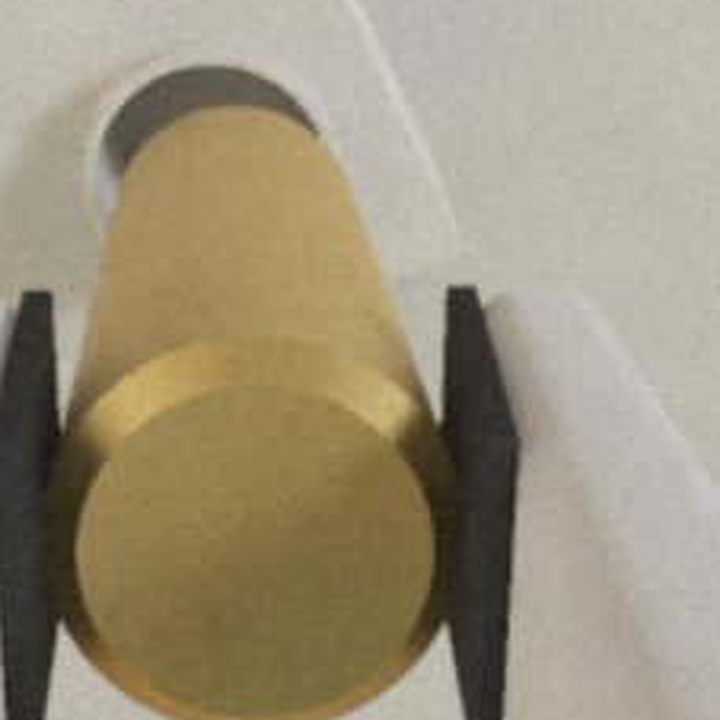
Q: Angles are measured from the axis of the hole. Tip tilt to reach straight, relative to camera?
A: 7° toward the camera.
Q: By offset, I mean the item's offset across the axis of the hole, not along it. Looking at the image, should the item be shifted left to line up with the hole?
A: Yes
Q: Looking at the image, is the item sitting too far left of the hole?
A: No
